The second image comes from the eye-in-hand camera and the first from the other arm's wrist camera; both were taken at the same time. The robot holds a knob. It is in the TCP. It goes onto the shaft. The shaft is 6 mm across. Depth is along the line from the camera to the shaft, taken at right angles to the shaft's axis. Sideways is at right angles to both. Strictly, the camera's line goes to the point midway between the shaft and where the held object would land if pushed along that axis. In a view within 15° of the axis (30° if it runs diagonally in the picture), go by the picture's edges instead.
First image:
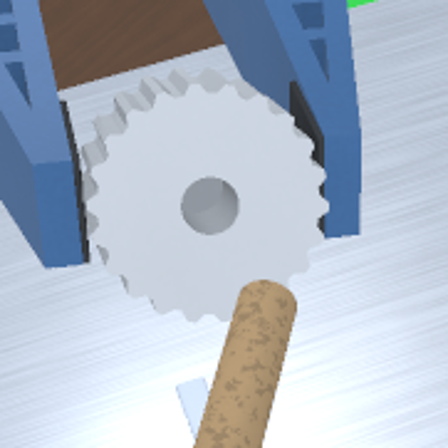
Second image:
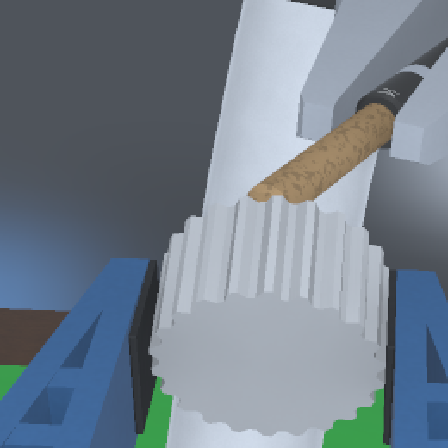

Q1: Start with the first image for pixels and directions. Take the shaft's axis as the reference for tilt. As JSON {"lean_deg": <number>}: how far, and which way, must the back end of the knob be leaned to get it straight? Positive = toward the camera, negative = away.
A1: {"lean_deg": 30}
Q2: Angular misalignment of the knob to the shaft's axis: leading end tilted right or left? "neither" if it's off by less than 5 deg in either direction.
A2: right
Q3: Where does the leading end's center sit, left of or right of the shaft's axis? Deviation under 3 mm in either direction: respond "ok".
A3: left
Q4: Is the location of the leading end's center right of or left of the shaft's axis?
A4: left
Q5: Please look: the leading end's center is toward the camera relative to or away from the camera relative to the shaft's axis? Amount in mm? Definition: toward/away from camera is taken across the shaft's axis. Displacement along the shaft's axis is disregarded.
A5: away, 3.1 mm
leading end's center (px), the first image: (210, 206)
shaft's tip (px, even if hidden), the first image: (269, 298)
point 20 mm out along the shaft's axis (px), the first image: (301, 182)
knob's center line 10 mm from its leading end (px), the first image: (197, 188)
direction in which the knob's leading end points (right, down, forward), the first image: [0.28, 0.34, -0.90]
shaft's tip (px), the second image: (264, 208)
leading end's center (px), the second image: (276, 274)
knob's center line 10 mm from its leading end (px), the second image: (270, 342)
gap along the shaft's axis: 15.1 mm
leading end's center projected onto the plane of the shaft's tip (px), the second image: (330, 228)
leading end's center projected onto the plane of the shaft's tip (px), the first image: (180, 294)
